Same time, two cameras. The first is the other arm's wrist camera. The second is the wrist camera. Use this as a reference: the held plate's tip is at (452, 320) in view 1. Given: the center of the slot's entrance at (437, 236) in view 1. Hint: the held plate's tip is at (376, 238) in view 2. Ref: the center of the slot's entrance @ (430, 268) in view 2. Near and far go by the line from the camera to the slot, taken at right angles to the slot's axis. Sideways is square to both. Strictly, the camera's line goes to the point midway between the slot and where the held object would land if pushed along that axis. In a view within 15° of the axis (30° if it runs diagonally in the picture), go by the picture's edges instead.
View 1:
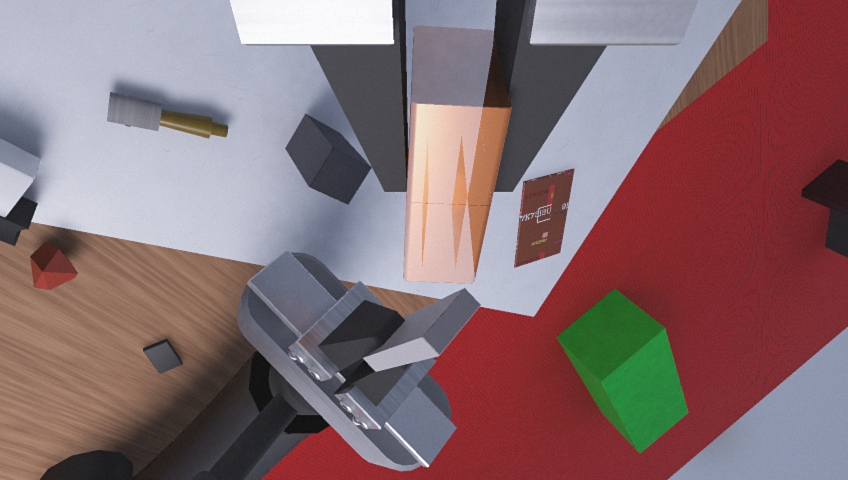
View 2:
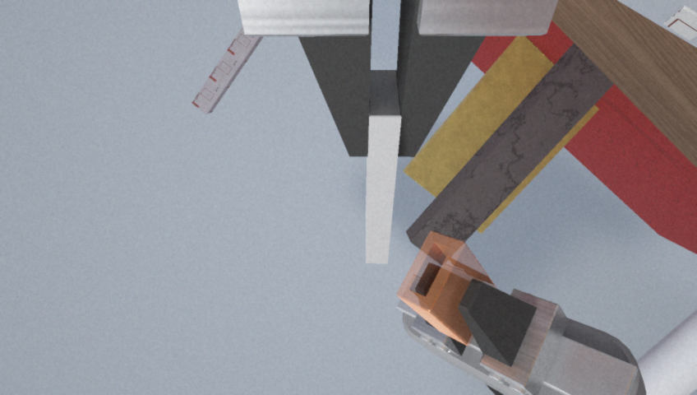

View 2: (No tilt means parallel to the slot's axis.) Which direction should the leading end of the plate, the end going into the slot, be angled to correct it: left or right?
right
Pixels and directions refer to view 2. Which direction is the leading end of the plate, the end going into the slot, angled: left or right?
left
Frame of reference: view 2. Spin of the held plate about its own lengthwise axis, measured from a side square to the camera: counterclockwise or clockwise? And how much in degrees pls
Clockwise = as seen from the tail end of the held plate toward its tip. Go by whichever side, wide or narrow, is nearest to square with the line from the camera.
3° counterclockwise
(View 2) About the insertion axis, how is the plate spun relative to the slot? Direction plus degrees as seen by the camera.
CCW 36°
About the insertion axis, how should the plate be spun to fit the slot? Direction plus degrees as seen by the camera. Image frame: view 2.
CW 36°
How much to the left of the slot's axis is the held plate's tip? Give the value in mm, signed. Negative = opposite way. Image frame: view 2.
5.3
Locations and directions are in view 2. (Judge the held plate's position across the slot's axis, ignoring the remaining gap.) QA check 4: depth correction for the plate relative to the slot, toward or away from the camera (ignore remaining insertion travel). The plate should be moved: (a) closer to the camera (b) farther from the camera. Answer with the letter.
a
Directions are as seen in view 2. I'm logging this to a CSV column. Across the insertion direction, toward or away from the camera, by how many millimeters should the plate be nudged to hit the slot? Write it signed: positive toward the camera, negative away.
3.8
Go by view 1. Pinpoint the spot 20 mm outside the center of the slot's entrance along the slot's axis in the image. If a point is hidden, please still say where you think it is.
(430, 296)
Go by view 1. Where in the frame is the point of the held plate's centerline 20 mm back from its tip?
(419, 332)
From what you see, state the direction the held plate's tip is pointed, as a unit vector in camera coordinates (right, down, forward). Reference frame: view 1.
[0.39, -0.31, -0.87]
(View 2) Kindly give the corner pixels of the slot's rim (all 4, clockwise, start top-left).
(434, 242), (451, 247), (425, 297), (409, 289)
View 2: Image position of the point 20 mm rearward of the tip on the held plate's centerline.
(378, 188)
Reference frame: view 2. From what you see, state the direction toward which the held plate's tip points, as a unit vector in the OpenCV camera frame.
[0.02, 0.69, 0.72]
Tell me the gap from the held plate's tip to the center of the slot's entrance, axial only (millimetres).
24.0
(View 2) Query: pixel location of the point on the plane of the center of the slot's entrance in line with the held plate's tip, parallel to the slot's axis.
(411, 272)
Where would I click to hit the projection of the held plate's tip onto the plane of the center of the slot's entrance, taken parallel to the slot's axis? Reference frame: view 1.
(465, 250)
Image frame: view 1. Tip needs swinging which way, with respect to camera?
Away from the camera.
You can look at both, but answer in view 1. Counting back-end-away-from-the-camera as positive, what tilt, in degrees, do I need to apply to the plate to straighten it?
-21 degrees
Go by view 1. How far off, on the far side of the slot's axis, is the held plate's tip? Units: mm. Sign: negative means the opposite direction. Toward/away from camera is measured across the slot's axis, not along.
-2.8
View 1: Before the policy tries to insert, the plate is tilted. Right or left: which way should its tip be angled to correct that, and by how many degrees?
Left, 23 degrees
